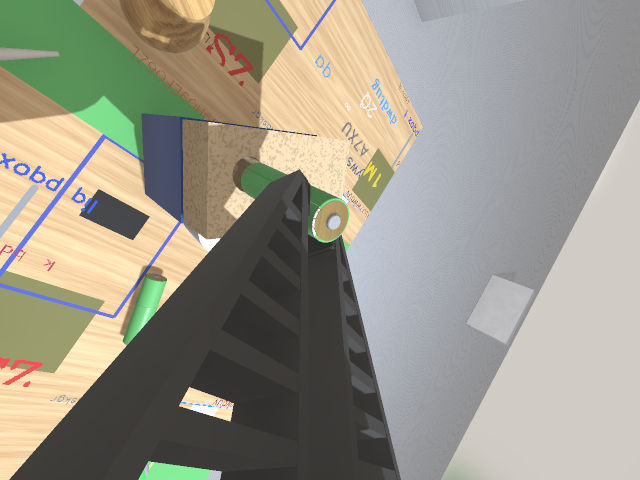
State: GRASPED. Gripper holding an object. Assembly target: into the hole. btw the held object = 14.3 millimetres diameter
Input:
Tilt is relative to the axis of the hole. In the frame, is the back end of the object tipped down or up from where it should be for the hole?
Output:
down
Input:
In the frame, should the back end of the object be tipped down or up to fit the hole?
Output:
up
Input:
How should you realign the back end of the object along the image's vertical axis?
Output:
Tilt it up
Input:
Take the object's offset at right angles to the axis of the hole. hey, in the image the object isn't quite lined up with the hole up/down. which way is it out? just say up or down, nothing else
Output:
down
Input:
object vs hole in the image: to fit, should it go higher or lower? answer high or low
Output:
high
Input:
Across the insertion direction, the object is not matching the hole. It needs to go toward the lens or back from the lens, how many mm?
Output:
Back from the lens, 1.5 mm.
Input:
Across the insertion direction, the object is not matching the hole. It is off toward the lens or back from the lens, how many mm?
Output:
Toward the lens, 1.5 mm.
